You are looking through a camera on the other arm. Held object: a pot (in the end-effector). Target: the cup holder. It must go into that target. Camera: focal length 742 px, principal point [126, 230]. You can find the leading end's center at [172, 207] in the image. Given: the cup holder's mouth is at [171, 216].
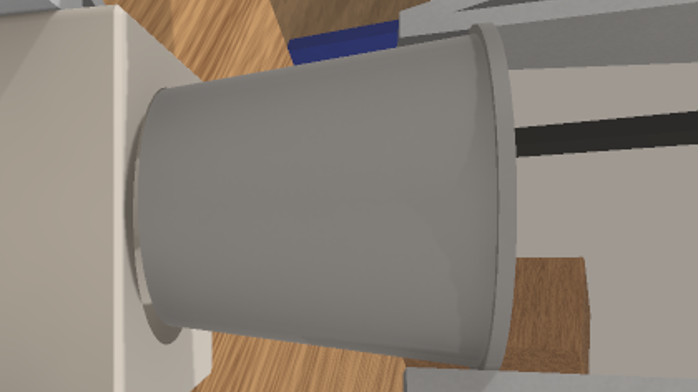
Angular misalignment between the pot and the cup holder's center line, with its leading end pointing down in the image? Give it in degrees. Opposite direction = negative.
1
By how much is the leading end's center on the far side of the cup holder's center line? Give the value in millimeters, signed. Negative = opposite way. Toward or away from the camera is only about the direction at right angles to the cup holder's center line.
-8
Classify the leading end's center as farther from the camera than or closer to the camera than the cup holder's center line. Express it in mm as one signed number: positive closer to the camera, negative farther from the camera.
8
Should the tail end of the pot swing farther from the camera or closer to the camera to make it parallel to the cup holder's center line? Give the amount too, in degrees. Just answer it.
0°
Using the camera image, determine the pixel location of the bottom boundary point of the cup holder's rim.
[172, 342]
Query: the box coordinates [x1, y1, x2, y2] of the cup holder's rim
[133, 87, 198, 344]
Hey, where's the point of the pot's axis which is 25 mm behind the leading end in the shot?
[316, 204]
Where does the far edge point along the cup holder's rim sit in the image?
[198, 215]
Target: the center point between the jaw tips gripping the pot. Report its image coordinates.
[401, 205]
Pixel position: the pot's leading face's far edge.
[198, 207]
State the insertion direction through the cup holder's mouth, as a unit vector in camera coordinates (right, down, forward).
[-0.95, 0.00, 0.31]
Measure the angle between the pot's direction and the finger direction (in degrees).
0
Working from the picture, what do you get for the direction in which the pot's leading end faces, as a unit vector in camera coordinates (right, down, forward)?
[-0.95, 0.01, 0.31]
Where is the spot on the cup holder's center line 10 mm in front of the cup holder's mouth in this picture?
[223, 216]
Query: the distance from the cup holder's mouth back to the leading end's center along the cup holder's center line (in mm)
3
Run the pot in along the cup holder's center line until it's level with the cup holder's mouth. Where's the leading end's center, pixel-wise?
[159, 207]
